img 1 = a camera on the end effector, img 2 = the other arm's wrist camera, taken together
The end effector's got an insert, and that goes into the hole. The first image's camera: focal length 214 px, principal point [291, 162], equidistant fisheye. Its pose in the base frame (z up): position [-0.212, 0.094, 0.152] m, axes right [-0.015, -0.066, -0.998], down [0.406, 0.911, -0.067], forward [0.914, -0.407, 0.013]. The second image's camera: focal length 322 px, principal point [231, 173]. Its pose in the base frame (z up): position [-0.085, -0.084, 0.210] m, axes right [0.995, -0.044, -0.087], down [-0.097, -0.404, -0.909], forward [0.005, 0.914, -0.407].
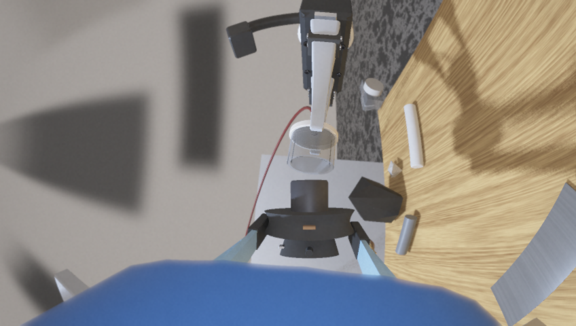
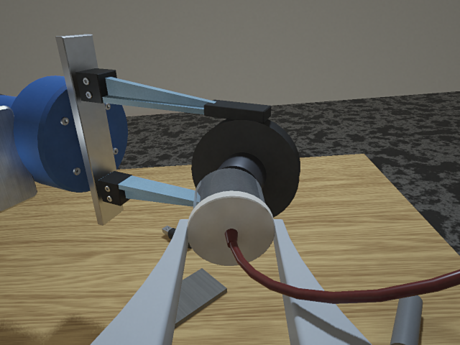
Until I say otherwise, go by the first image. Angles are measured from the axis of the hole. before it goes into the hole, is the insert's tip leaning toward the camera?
yes

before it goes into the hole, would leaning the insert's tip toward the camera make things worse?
yes

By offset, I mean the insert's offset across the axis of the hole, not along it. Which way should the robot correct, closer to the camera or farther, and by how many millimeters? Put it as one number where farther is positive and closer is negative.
-3.4 mm

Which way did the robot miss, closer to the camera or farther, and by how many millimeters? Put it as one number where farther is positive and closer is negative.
+3.4 mm

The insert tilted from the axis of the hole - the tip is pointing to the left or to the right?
left
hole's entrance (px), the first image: [310, 165]
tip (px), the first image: [309, 180]
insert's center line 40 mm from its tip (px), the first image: [309, 242]
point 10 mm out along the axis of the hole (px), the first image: [308, 180]
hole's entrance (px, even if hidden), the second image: [228, 198]
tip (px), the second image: [235, 188]
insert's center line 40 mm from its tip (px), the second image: [250, 161]
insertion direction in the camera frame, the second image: [0.05, 0.48, -0.88]
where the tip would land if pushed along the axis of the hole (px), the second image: [236, 199]
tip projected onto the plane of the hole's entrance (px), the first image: [310, 167]
